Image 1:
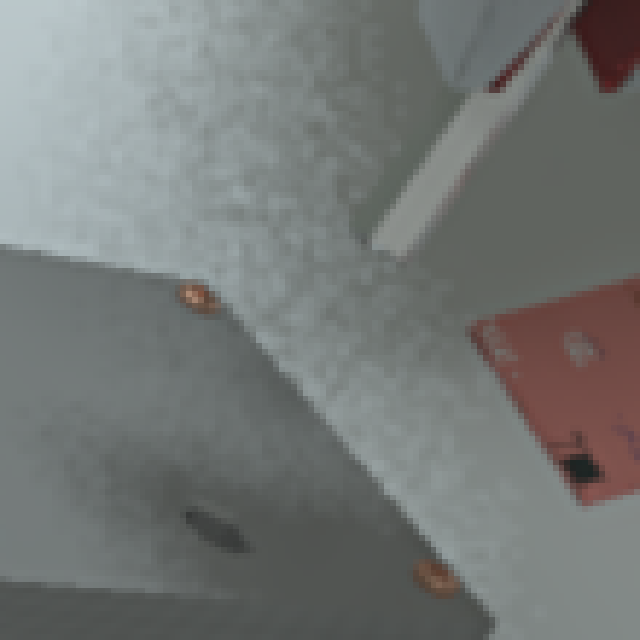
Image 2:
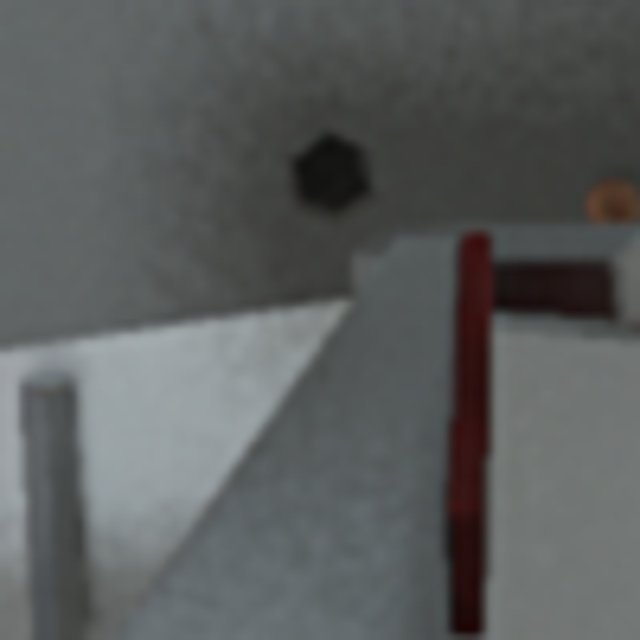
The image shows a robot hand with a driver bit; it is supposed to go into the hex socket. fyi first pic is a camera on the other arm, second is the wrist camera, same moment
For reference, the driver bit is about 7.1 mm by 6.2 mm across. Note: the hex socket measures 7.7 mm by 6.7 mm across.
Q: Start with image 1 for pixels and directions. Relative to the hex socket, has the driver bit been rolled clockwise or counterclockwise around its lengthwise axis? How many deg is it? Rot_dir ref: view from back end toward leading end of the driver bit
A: clockwise, 2°
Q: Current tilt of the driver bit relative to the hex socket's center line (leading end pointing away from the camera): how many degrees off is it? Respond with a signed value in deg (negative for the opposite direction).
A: -21
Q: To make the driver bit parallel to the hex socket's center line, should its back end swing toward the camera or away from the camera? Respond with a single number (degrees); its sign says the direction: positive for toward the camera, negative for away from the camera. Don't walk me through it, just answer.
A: 21
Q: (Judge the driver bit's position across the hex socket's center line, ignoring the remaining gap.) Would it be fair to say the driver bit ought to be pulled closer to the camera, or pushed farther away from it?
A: pushed
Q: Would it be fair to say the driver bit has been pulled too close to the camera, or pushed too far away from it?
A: pulled
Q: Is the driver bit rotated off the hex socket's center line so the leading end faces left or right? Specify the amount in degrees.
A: left, 4°
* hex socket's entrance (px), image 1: (219, 526)
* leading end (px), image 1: (374, 249)
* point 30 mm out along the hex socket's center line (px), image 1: (368, 277)
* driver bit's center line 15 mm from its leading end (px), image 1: (466, 117)
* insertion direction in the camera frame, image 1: [-0.46, 0.81, 0.36]
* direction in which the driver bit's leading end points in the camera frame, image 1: [-0.57, 0.82, 0.01]
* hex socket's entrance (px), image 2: (334, 175)
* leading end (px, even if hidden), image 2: (388, 274)
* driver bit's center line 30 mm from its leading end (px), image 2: (616, 281)
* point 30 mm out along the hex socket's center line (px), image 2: (397, 260)
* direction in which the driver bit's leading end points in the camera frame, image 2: [-0.54, 0.07, 0.84]
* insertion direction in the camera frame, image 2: [-0.28, -0.16, 0.95]
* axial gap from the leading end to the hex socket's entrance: 33.0 mm
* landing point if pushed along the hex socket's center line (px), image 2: (320, 177)
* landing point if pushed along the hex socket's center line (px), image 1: (210, 525)
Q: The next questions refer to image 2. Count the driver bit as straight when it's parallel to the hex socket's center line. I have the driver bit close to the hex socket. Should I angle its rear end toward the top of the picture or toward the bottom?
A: Bottom
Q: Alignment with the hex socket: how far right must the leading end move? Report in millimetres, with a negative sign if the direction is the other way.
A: 1.2
